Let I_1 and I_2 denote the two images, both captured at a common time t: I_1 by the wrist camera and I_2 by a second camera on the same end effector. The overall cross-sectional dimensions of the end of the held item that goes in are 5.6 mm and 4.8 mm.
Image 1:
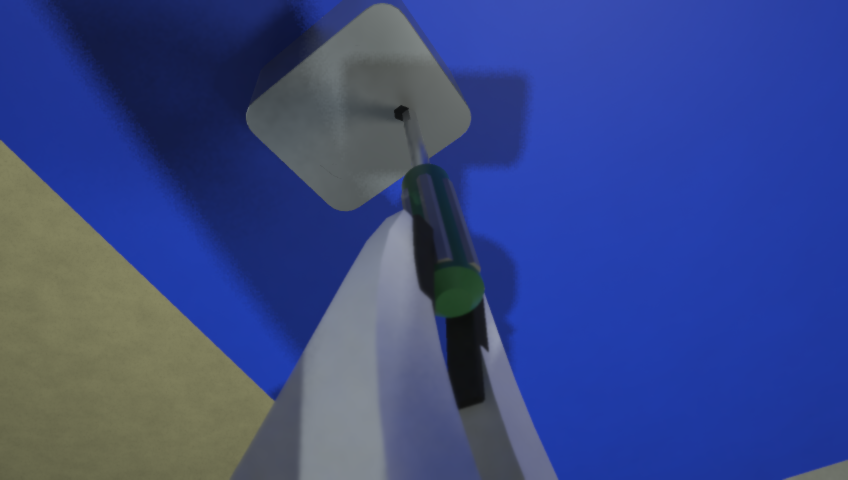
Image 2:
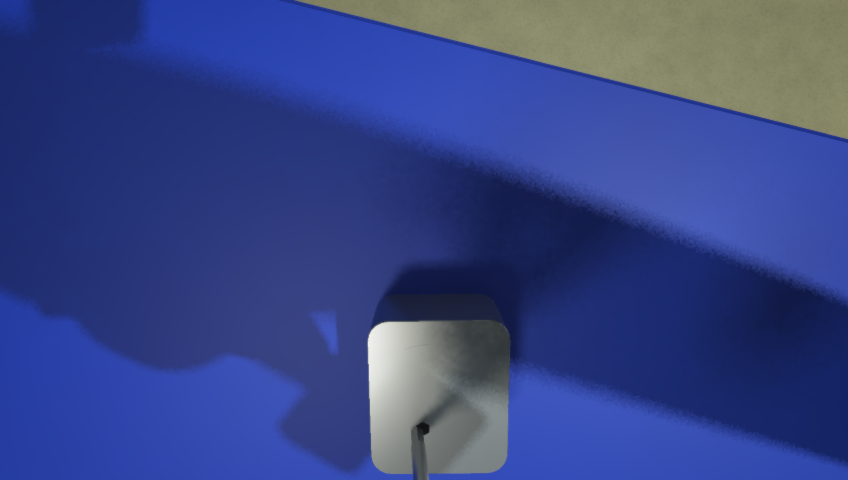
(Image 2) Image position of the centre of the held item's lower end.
(416, 432)

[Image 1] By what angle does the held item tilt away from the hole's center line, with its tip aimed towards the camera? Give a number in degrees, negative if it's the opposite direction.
-3

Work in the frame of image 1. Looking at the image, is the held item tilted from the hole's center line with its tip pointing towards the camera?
no

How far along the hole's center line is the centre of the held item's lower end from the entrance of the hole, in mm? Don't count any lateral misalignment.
0.3 mm

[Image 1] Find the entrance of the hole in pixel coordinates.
(402, 113)

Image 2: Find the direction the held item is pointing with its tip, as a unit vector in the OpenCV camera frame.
[-0.06, -0.19, 0.98]

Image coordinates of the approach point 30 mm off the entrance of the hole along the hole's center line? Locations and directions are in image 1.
(411, 153)

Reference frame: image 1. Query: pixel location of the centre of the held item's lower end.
(409, 116)

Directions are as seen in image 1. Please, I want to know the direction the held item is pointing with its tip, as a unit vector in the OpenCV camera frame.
[-0.11, -0.56, 0.82]

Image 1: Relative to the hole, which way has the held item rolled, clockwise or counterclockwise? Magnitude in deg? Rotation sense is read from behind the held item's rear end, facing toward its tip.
0°

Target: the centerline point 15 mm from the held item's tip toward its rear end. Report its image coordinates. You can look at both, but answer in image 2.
(418, 455)

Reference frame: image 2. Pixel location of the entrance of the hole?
(422, 429)

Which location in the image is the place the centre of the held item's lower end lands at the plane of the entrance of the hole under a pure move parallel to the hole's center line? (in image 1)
(409, 115)

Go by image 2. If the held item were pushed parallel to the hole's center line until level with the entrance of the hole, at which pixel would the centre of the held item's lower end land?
(416, 432)

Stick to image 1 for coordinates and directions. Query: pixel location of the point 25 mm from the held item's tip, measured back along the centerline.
(416, 145)

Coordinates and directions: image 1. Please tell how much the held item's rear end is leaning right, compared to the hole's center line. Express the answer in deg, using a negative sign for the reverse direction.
-1

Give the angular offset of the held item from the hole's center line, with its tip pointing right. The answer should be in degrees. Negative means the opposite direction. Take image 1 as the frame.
1

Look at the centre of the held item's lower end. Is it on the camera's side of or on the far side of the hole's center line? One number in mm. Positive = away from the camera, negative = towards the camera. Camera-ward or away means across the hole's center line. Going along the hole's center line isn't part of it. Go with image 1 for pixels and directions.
1.6

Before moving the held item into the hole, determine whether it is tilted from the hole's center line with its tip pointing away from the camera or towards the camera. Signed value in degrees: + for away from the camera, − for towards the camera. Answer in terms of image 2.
-1
